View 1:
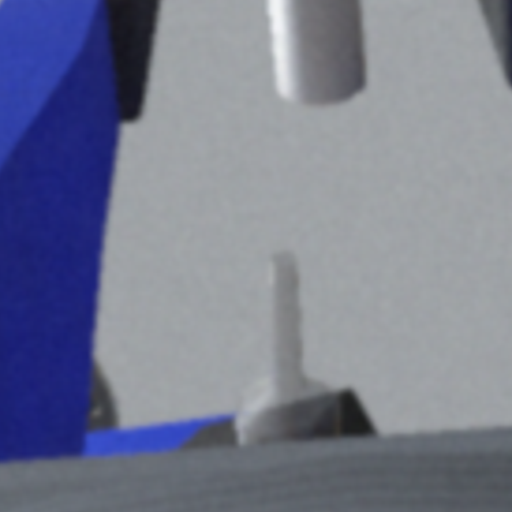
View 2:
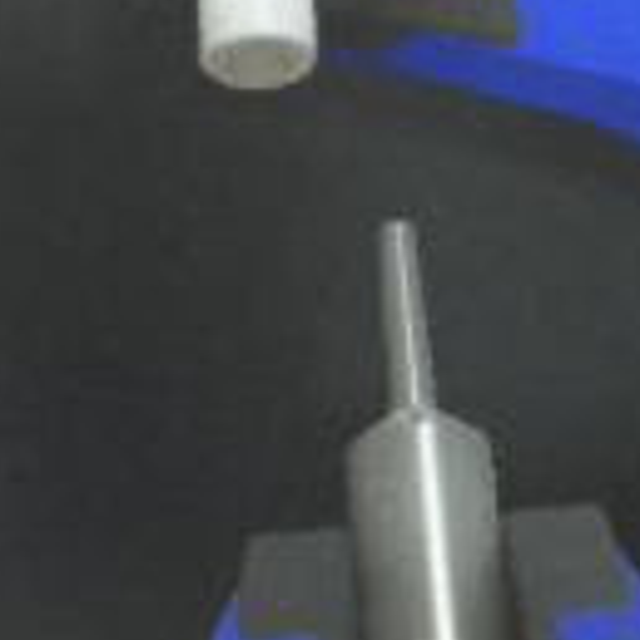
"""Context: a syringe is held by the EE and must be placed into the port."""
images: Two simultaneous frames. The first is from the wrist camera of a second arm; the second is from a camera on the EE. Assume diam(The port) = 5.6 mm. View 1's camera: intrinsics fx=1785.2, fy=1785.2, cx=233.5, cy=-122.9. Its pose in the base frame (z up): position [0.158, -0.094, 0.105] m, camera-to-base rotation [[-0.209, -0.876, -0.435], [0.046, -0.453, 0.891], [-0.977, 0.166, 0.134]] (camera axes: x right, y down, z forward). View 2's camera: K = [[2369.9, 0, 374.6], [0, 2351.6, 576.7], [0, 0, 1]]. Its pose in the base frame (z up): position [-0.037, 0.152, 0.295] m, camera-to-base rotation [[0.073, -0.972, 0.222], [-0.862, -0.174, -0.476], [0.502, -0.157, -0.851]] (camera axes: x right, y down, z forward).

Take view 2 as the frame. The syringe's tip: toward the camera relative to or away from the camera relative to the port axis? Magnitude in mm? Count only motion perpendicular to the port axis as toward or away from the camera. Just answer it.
Toward, 0.1 mm
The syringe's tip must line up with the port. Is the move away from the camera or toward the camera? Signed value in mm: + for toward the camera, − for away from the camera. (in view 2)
-0.1
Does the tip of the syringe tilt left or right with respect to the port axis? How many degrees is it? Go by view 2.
Left, 1°
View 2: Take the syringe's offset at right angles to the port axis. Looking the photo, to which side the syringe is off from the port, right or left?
Right
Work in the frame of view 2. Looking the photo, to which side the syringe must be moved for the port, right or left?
Left
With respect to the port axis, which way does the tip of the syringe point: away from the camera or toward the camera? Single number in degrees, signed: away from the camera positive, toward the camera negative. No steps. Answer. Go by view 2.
3
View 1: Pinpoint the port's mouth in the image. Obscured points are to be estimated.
(323, 86)
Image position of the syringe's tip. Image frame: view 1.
(283, 258)
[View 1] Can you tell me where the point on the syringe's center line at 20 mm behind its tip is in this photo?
(288, 406)
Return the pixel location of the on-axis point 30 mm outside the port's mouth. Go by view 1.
(342, 312)
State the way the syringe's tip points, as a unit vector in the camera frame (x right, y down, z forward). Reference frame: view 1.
[-0.04, -0.93, -0.38]
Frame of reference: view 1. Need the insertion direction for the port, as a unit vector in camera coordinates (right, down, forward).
[-0.09, -0.93, -0.36]
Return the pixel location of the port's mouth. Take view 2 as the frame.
(259, 63)
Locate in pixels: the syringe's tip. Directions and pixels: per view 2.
(395, 228)
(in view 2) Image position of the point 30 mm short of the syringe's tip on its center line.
(428, 566)
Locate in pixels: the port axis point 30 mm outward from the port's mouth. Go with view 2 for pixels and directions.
(276, 392)
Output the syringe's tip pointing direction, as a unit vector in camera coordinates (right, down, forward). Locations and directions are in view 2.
[-0.08, -0.94, 0.32]
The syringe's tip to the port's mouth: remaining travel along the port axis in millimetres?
16.1 mm
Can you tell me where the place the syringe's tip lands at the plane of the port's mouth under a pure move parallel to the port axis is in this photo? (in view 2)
(383, 55)
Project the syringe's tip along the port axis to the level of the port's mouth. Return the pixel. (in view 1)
(270, 130)
